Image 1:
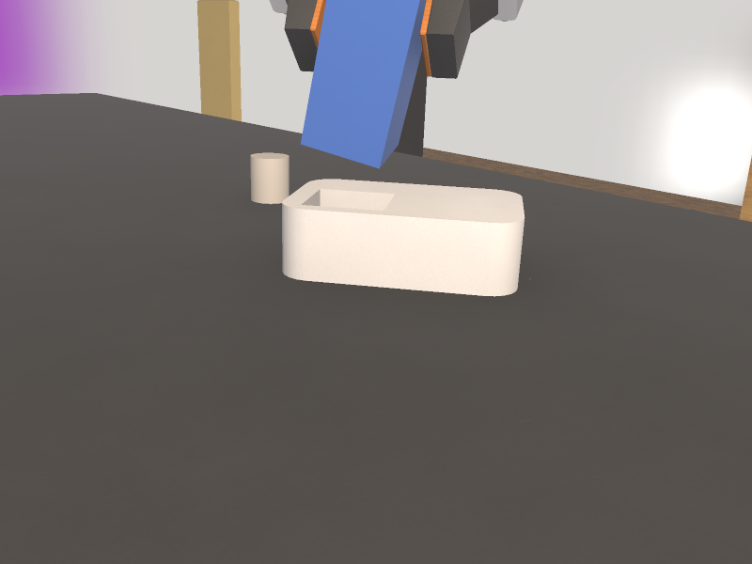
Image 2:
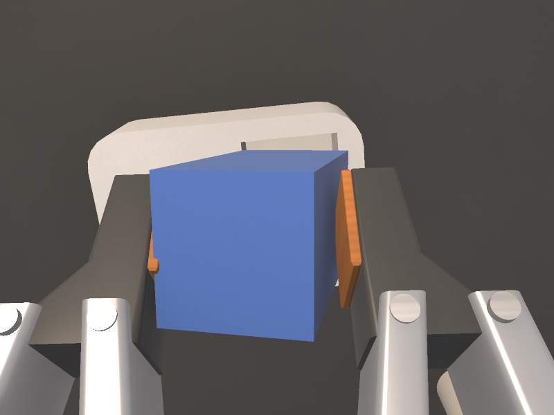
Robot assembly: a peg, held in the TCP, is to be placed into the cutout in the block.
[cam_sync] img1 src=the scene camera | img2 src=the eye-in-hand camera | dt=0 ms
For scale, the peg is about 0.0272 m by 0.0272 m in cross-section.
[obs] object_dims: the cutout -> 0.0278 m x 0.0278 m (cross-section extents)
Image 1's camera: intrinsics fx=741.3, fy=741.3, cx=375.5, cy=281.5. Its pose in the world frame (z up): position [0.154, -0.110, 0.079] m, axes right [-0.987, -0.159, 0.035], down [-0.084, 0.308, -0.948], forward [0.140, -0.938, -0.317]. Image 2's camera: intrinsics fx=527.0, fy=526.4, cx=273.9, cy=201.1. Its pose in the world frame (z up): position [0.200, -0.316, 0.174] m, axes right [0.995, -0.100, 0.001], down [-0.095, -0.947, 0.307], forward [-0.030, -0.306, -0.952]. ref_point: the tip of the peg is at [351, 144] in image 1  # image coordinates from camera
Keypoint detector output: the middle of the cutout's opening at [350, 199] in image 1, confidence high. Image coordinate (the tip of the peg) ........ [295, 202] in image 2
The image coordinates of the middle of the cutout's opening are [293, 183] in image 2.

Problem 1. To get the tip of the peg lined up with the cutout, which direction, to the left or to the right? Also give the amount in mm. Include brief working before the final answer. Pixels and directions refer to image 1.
Tip at [351, 144], cutout at [350, 199]
Gap along the axis ≈ 18.9 mm
Pushed straight in, it lands at [350, 199]
Its miss has a component of 0.1 px to the left
Scale that way ≈ 2.89 px/mm
Offset = 0.1 / 2.89 = 0.0 mm
=> 0.0 mm
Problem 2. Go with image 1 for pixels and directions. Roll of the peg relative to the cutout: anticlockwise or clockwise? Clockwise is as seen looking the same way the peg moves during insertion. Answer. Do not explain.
Clockwise
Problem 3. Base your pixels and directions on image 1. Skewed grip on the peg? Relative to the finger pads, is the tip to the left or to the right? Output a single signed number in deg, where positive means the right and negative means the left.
-13
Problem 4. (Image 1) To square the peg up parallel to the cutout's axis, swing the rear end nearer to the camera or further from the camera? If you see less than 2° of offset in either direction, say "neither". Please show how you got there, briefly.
If it were straight, the peg would be seen about 82° from end-on
It's seen about 70° from end-on
Its rear end leans 82 - 70 = 12° nearer to the camera, so its tip points further from the camera
=> Further
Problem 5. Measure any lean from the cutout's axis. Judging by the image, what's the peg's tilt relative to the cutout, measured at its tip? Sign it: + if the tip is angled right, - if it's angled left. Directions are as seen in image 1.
-10°
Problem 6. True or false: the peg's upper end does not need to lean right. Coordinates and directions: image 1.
true
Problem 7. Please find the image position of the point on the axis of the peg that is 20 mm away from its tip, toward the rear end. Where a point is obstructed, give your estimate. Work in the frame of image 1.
[363, 87]
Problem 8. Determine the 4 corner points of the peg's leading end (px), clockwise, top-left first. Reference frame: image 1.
[300, 144], [326, 122], [398, 144], [379, 168]
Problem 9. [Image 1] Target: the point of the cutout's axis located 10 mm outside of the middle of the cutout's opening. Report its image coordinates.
[350, 170]
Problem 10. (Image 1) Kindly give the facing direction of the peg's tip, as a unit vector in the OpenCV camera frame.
[-0.22, 0.84, 0.50]
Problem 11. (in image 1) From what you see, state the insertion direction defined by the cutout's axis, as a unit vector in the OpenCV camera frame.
[-0.04, 0.95, 0.32]
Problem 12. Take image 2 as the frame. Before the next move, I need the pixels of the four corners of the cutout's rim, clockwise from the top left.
[240, 142], [337, 132], [342, 223], [251, 231]
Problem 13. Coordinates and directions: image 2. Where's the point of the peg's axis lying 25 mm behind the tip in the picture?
[273, 220]
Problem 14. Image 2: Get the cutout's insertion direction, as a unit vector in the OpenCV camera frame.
[0.00, -0.31, 0.95]
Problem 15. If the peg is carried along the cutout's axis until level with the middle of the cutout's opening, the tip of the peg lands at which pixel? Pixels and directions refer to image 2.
[292, 182]
